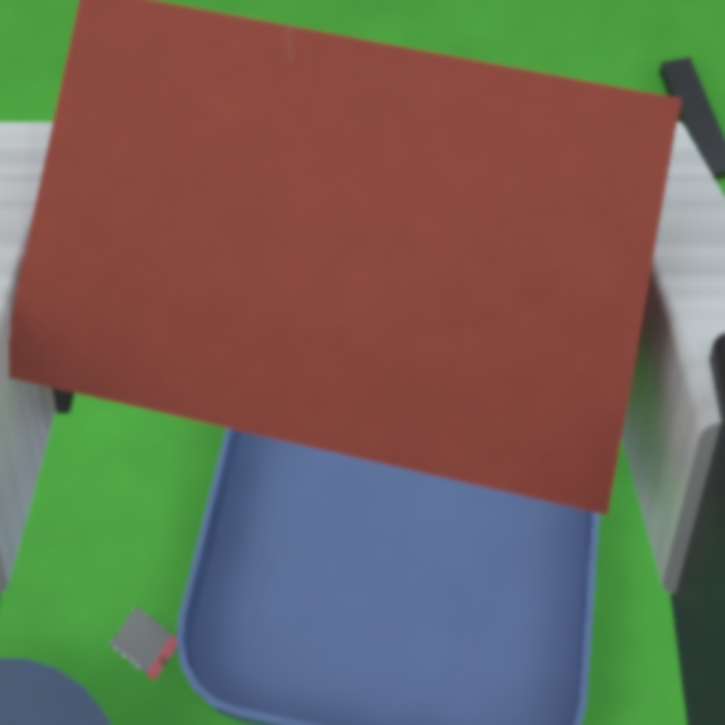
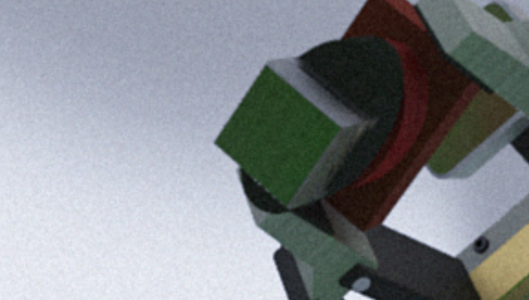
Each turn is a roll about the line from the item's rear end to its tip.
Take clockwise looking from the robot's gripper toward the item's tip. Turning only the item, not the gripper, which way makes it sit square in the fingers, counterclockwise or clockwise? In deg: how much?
Counterclockwise, 11°
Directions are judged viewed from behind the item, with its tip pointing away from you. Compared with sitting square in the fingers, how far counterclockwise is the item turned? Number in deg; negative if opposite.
-11
